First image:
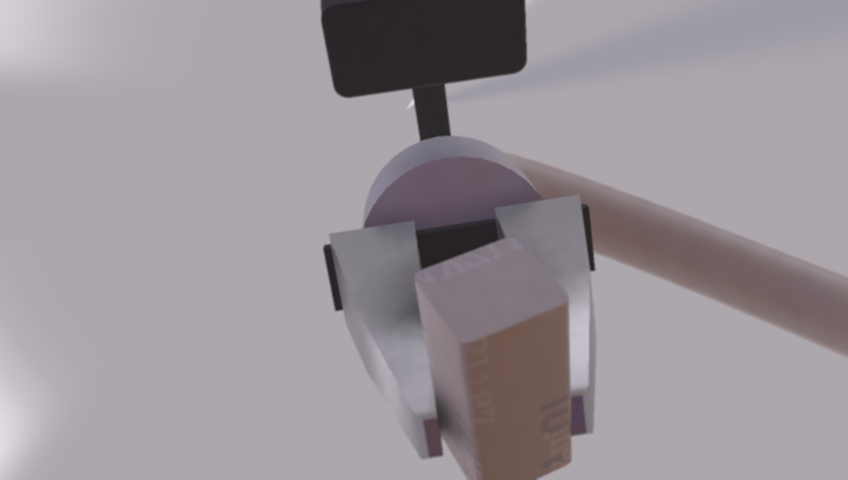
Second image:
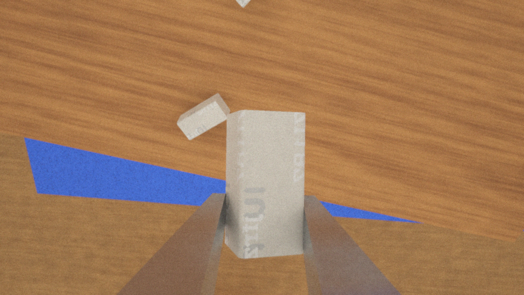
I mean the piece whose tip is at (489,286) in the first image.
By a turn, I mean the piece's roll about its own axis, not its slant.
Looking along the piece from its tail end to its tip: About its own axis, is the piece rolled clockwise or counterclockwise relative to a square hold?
clockwise
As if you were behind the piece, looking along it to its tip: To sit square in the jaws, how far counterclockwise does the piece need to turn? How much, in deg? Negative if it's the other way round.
+19
